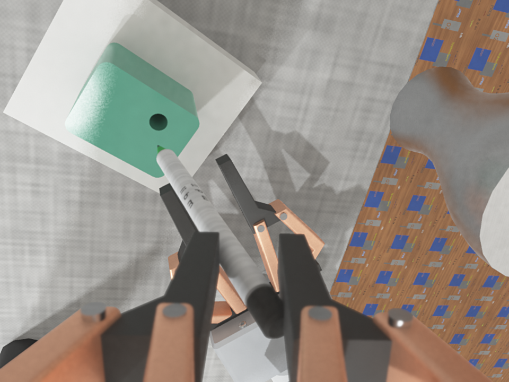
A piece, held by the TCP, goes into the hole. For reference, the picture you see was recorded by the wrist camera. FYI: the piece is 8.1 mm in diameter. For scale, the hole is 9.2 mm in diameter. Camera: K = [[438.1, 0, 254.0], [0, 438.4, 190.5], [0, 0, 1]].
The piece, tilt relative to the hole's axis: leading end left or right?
Left
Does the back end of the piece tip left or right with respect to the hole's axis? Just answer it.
Right
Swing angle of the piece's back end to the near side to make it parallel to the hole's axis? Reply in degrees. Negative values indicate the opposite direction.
-2
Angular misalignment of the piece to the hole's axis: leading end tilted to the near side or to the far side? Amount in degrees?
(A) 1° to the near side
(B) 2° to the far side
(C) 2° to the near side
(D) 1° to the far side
B
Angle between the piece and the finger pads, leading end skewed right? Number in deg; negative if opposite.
-25
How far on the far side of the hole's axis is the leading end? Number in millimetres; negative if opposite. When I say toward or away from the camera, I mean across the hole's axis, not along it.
-0.7
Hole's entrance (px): (158, 122)
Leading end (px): (158, 145)
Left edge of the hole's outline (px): (149, 121)
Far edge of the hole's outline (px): (158, 130)
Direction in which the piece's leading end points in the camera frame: [-0.42, -0.45, 0.79]
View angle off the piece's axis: 26°
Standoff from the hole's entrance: 31.0 mm
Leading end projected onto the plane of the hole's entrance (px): (157, 120)
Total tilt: 14°
